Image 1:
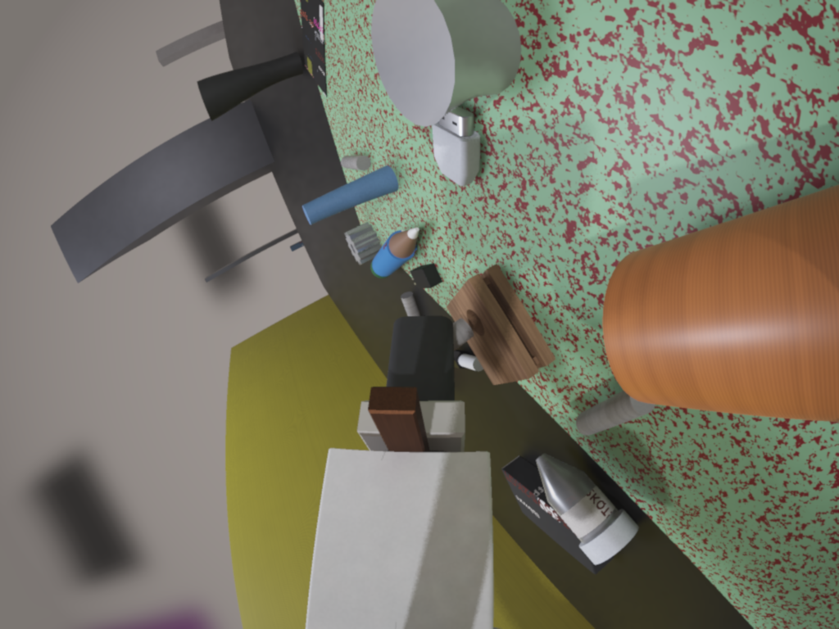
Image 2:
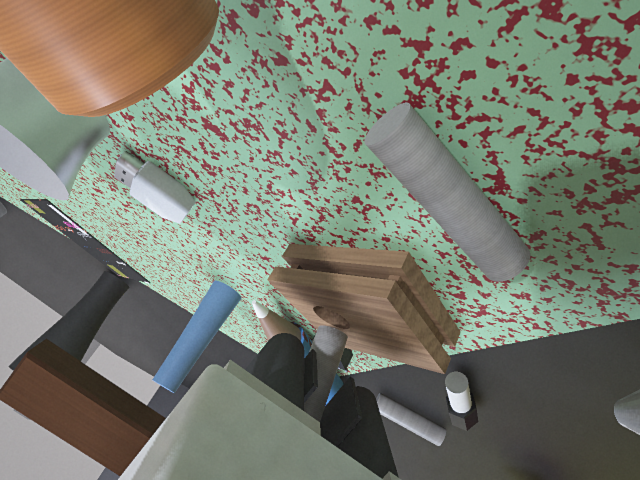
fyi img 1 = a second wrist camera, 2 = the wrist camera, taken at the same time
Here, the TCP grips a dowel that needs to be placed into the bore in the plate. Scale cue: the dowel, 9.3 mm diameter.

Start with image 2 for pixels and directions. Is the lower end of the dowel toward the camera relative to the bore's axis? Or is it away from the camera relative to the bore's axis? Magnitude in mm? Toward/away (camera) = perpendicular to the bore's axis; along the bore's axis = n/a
3 mm away
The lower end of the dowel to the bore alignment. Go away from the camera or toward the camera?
toward
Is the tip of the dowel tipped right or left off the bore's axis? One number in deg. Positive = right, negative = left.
-8
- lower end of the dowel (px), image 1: [466, 327]
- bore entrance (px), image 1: [475, 322]
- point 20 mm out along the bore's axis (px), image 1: [434, 347]
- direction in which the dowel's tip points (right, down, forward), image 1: [0.80, -0.57, 0.20]
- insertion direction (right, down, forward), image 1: [0.84, -0.47, 0.27]
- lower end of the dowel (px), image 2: [333, 332]
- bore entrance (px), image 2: [331, 317]
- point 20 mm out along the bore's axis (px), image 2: [299, 379]
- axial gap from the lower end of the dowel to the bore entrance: 3 mm
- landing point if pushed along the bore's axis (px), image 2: [337, 324]
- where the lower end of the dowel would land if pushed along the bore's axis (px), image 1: [472, 324]
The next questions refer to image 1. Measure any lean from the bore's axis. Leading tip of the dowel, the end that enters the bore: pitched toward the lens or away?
Toward the lens
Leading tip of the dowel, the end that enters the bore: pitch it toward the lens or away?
Away
